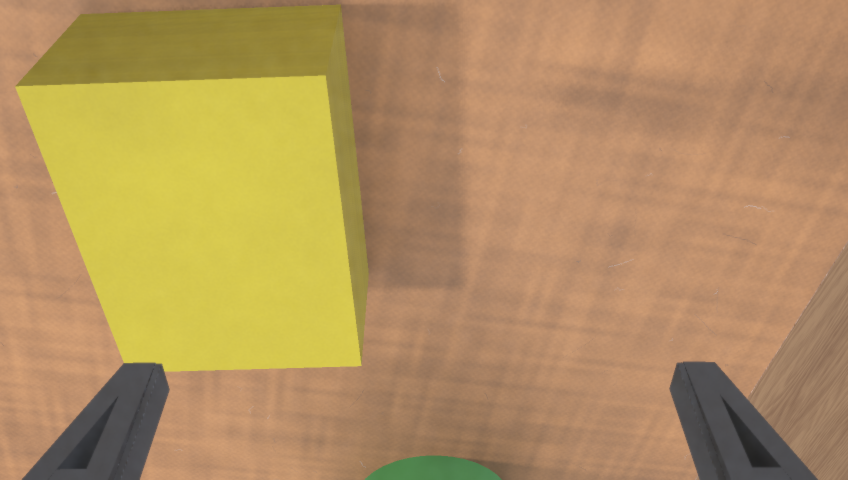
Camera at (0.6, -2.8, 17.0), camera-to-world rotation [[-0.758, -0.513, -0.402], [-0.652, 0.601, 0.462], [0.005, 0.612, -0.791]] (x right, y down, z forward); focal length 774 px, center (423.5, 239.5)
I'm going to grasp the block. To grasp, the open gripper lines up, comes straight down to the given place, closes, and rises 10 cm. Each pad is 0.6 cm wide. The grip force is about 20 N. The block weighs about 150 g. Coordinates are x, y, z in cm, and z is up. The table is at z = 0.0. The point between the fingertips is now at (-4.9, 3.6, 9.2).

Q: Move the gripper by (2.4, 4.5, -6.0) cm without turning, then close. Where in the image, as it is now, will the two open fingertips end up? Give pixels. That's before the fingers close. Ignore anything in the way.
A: (38, 230) and (371, 230)

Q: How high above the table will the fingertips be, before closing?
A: 3.2 cm

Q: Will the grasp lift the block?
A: Yes

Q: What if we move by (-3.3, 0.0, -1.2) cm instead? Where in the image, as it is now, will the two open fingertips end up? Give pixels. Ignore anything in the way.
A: (350, 406) and (771, 405)

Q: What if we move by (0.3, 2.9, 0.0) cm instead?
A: (60, 460) and (518, 459)
